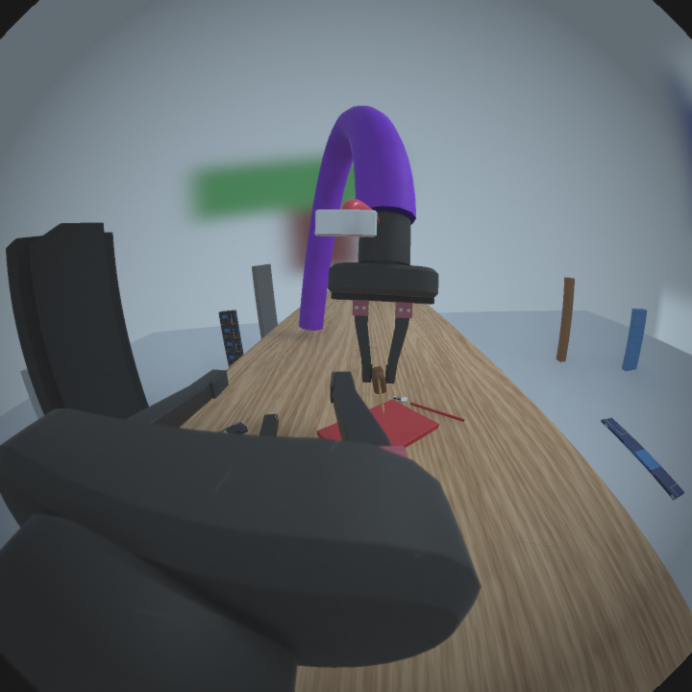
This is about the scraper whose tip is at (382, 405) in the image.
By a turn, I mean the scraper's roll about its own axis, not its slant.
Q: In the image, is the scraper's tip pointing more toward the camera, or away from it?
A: toward

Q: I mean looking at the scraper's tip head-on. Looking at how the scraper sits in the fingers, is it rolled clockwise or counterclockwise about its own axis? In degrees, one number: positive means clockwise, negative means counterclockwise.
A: -13
